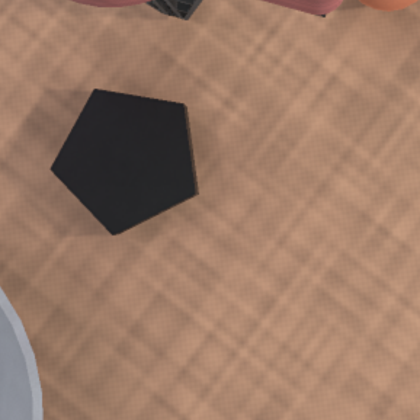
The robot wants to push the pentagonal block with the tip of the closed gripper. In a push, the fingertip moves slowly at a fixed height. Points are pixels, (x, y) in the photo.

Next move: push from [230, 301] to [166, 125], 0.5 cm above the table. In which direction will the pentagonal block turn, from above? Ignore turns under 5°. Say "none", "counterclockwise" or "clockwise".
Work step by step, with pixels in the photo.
In the photo, it goes mostly up.
The center of mass is at [129, 158].
The push's line passes right of the center of mass.
Pushing up, right of the center of mass, turns it counterclockwise.
Answer: counterclockwise
